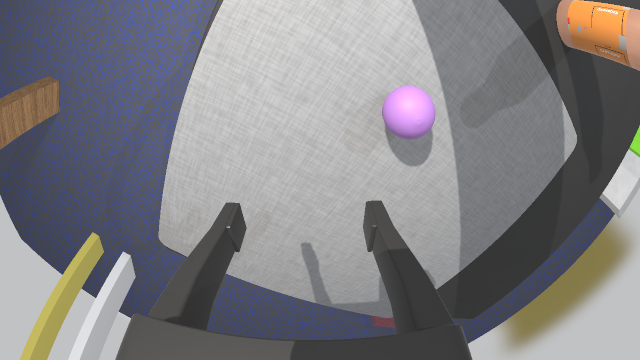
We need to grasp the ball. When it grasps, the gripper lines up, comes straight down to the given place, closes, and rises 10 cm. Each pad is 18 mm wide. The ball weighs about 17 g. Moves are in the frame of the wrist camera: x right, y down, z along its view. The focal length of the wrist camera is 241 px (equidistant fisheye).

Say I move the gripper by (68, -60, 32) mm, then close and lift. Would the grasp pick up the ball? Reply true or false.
true

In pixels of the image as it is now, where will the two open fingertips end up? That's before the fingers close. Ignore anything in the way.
(360, 118) and (445, 122)

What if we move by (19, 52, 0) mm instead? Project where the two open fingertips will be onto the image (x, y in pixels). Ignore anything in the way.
(281, 304) and (392, 300)

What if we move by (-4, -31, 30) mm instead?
(251, 162) and (349, 159)

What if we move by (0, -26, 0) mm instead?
(243, 166) and (364, 163)

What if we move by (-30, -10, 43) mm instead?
(223, 192) and (310, 191)
